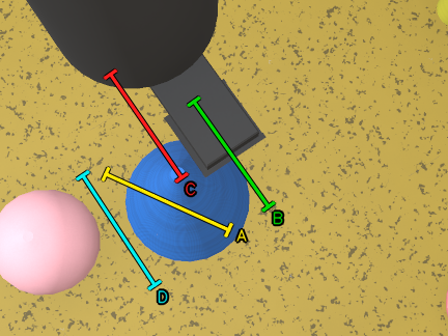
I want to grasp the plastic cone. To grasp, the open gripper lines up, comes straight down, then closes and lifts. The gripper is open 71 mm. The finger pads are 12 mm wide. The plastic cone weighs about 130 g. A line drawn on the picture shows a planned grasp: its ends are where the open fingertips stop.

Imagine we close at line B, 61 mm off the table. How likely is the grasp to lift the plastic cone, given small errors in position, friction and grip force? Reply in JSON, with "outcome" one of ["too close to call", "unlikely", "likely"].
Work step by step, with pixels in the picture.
Open fingertips: (193, 101) and (268, 206)
Way in: clear.
Between the pads: nothing. They close 14 mm to the side of it.
Answer: {"outcome": "unlikely"}
